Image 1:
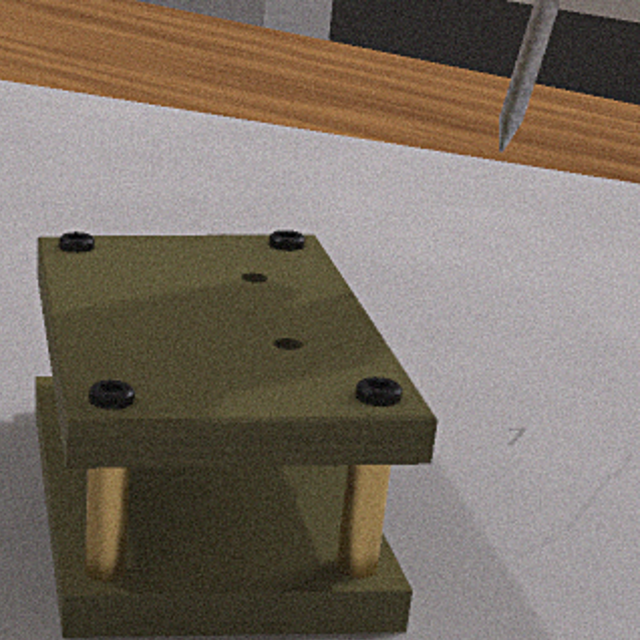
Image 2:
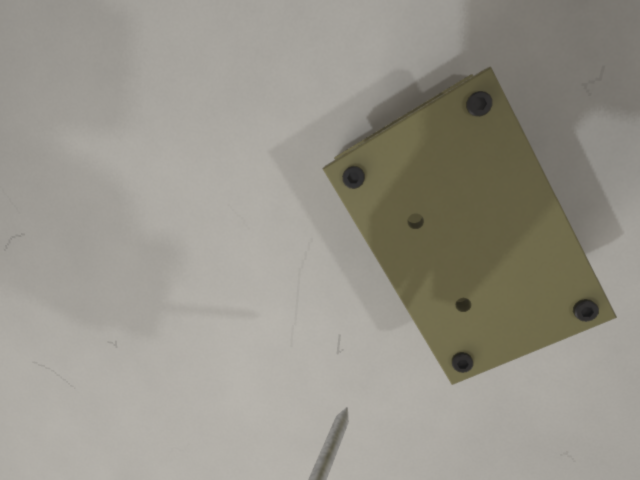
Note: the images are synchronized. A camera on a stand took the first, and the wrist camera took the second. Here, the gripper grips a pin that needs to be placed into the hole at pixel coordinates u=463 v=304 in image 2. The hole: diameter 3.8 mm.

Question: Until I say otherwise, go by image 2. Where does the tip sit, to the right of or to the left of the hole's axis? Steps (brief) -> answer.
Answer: Tip at (347, 407), hole at (463, 304)
Gap along the axis ≈ 16.7 mm
Pushed straight in, it lands at (352, 367)
Its miss has a component of 114.0 px to the left
Scale that way ≈ 3.99 px/mm
Offset = 114.0 / 3.99 = 28.6 mm
Answer: left

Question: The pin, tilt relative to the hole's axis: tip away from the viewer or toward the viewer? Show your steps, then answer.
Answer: Tip at (347, 407)
20 mm back along its center line: (321, 470)
If it were straight, that would be at (337, 475)
The difference has a component of 4.3 px toward the viewer
At about 4.37 px/mm, that's 4.3 / 4.37 = 1.0 mm
Its back end leans asin(1.0 / 20) = 3° that way, so its tip points away from the viewer
Answer: away

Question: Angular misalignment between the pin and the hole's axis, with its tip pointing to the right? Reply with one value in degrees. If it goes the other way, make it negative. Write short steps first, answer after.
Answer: Tip at (347, 407)
20 mm back along its center line: (321, 470)
If it were straight, that would be at (337, 475)
The difference has a component of 15.3 px to the left
At about 5.24 px/mm, that's 15.3 / 5.24 = 2.9 mm
Its back end leans asin(2.9 / 20) = 8° that way, so its tip points to the right
Answer: 8

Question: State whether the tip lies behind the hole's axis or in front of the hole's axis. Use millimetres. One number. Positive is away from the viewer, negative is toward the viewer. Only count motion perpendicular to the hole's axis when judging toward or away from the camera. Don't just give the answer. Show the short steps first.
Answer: Image 2: tip at (347, 407), hole at (463, 304)
Image 1: tip at (500, 151), hole at (254, 277)
Let g be the gap along the axis, d the offset away from image 2's camera, and s the offset to the right in image 2
s ≈ -28.6 mm
In image 2 it looks 14.6 mm out along the axis: 0.44 g + 0.86 d + 0.26 s = 14.6
In image 1 it looks 19.0 mm out along the axis: 0.94 g + 0.33 d + 0.08 s = 19.0
Solving: g = 16.6 mm, d = 17.1 mm
Answer: 17.1

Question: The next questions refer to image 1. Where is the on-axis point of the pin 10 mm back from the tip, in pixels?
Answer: (522, 80)

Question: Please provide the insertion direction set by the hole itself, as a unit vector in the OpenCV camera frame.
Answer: [0.00, 0.89, 0.46]

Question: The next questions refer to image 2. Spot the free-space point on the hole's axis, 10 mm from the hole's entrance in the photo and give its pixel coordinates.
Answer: (470, 323)

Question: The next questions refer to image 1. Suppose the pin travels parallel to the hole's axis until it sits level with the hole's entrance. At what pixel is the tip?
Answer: (482, 268)

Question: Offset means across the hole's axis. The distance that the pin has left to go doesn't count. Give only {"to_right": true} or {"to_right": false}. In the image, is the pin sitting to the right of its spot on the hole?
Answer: {"to_right": true}

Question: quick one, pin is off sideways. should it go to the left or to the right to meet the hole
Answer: to the left
